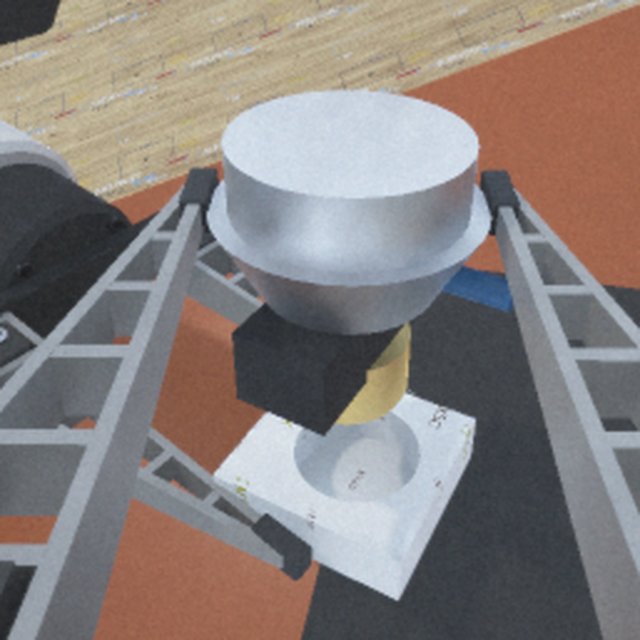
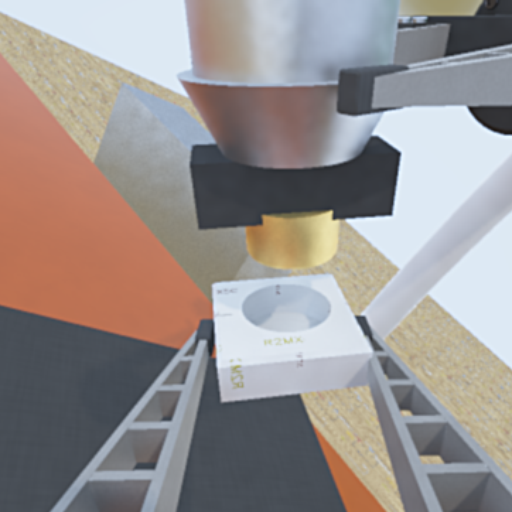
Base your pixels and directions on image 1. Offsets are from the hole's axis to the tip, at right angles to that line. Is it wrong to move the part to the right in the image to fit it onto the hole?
No
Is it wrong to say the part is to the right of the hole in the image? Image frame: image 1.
Yes
